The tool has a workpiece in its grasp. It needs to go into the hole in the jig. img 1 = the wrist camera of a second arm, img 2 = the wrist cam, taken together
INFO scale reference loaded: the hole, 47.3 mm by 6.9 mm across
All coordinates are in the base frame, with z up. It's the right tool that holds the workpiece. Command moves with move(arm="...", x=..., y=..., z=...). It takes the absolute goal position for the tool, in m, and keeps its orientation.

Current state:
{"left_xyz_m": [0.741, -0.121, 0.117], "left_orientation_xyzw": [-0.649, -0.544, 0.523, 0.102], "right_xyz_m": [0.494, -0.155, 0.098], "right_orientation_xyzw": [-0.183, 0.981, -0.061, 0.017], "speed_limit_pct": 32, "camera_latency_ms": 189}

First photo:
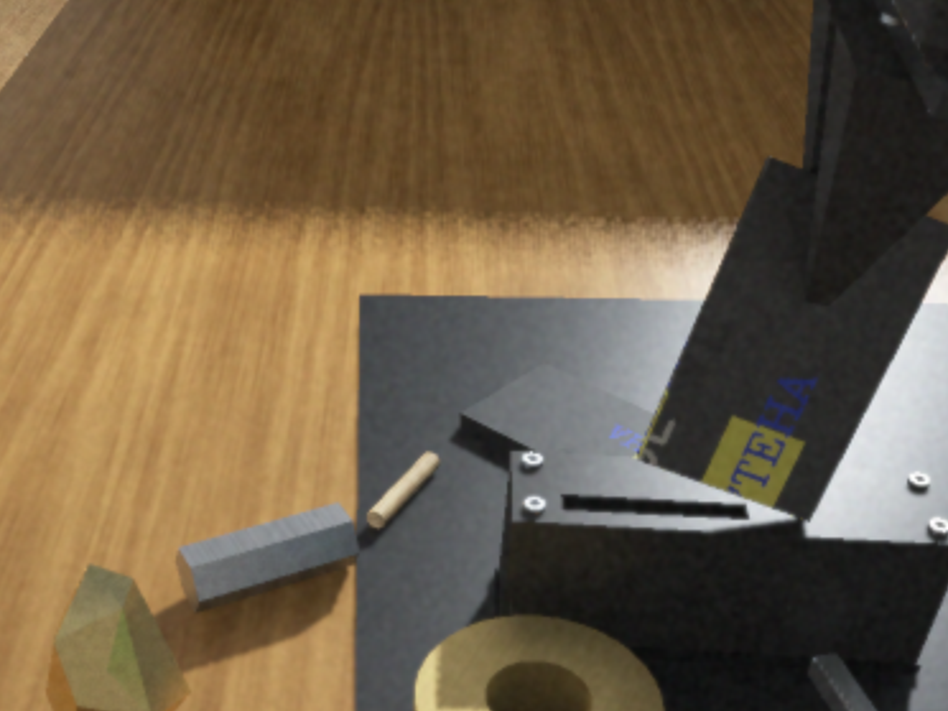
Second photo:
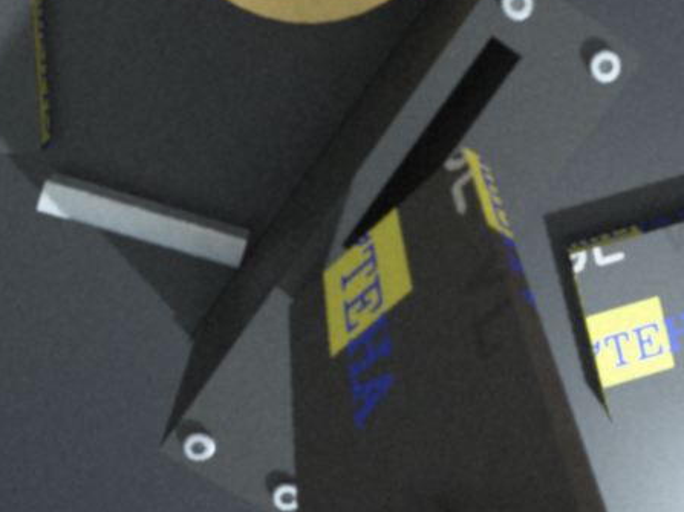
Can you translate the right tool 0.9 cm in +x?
move(arm="right", x=0.503, y=-0.155, z=0.098)
